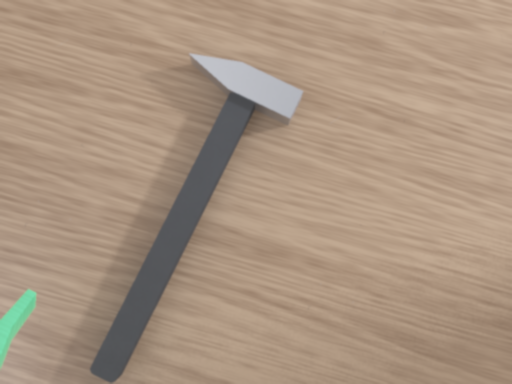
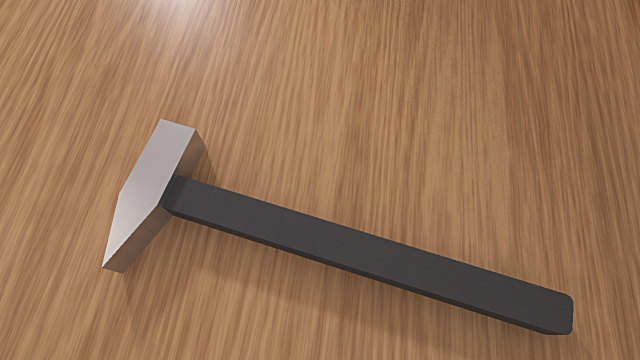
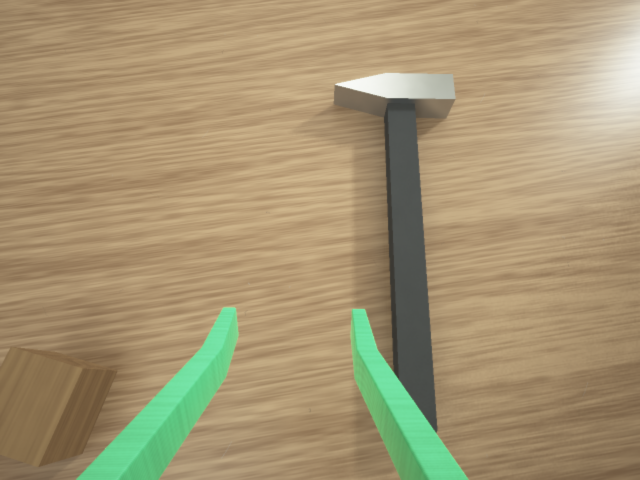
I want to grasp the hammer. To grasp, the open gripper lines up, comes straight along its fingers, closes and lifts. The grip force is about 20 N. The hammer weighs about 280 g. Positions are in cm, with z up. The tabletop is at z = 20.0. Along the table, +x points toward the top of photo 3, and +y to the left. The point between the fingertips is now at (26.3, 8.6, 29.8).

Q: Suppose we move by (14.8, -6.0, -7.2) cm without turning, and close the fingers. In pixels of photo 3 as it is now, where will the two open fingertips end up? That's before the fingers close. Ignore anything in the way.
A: (362, 114) and (426, 115)

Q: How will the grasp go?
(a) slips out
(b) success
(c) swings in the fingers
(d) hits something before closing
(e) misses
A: e

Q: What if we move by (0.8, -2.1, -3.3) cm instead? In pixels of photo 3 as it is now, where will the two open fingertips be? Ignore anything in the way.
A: (298, 314) and (391, 315)

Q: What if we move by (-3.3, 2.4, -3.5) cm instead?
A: (191, 410) and (291, 411)
